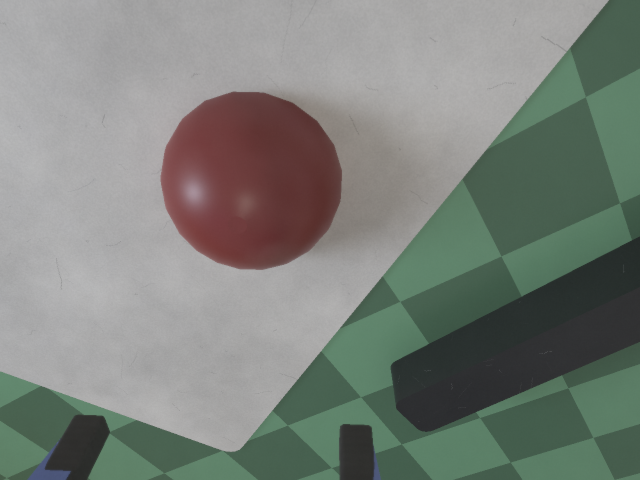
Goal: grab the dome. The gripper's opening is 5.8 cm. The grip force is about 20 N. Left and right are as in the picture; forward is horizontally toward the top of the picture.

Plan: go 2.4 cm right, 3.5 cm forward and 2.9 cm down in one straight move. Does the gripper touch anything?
No.
